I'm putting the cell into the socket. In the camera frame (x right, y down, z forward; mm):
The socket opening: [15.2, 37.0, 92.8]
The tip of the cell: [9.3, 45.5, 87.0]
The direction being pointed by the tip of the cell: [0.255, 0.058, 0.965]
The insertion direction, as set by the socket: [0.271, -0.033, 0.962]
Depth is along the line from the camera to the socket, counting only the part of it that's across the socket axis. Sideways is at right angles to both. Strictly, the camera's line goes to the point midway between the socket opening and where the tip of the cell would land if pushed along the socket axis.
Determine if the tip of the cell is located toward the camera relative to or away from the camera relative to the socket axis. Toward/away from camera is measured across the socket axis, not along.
away
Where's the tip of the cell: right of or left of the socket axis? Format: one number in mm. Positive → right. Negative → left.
-1.7
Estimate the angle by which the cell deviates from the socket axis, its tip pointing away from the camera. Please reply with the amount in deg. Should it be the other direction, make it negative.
5
